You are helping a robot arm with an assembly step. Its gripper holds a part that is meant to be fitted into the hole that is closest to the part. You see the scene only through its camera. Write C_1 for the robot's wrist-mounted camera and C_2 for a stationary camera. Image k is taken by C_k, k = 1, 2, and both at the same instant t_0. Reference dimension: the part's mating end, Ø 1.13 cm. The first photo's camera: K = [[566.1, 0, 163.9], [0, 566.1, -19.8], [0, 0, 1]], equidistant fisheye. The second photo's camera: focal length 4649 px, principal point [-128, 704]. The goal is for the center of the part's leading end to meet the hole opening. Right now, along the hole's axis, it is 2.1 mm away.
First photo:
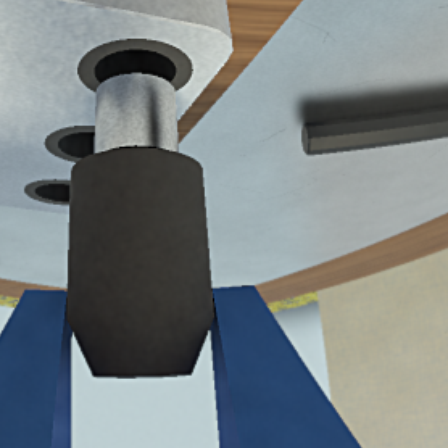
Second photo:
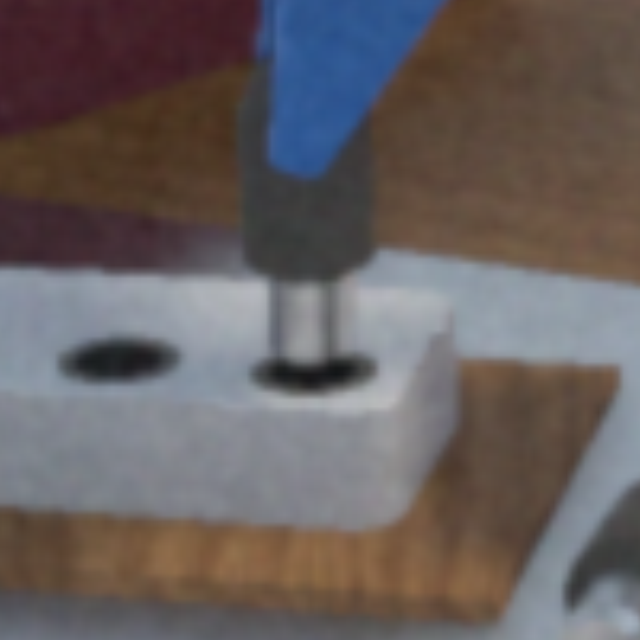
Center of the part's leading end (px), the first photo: [135, 84]
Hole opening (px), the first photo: [135, 72]
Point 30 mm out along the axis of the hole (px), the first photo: [139, 277]
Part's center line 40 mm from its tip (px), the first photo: [142, 374]
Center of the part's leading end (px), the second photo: [313, 357]
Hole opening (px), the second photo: [313, 371]
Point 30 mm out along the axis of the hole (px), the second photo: [305, 155]
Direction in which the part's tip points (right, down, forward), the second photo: [0.08, 0.90, 0.44]
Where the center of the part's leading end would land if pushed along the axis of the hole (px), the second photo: [313, 371]
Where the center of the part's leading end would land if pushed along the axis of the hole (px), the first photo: [135, 72]
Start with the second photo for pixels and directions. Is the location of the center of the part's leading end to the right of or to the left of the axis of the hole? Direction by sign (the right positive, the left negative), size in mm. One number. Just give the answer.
0
